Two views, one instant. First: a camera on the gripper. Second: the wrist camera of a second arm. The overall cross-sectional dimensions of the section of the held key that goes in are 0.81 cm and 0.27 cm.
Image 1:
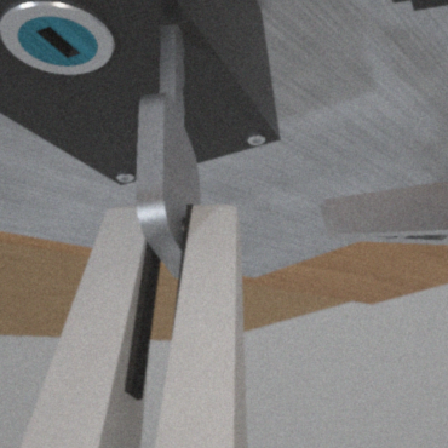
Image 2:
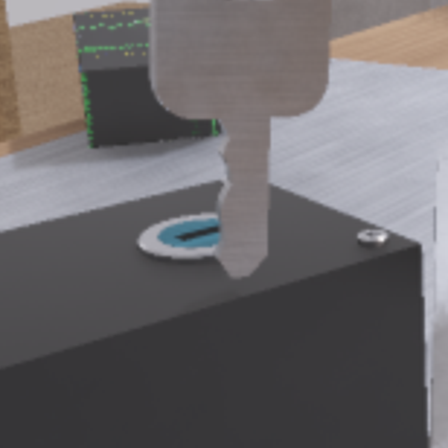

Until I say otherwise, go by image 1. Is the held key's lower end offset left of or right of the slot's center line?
Right
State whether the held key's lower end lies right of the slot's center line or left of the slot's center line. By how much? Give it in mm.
Right, 21.1 mm
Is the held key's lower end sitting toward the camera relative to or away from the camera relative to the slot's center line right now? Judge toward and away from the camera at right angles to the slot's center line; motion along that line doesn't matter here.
Toward
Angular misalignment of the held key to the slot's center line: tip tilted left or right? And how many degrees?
Right, 4 degrees
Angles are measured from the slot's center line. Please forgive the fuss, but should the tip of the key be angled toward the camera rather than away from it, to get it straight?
Yes
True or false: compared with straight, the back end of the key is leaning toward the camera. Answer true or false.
true
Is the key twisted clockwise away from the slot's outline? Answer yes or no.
Yes
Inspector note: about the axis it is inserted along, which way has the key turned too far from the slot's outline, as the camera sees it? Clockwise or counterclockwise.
clockwise
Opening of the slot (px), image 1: (59,42)
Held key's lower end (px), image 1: (173,30)
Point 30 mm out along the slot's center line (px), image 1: (54,181)
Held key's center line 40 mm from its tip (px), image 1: (173,210)
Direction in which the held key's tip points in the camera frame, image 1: [-0.11, -0.89, 0.45]
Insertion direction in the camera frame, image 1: [-0.14, -0.92, 0.36]
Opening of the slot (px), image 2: (201,233)
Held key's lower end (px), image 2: (237,274)
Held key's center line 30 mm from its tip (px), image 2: (241,70)
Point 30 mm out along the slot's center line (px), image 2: (185,49)
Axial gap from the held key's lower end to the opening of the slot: 0.5 mm
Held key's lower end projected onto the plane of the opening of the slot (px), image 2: (237,277)
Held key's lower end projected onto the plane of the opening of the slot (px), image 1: (173,28)
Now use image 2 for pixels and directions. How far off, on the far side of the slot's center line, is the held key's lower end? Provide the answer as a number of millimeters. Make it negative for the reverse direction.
-21.7
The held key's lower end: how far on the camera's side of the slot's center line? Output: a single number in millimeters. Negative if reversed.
21.7
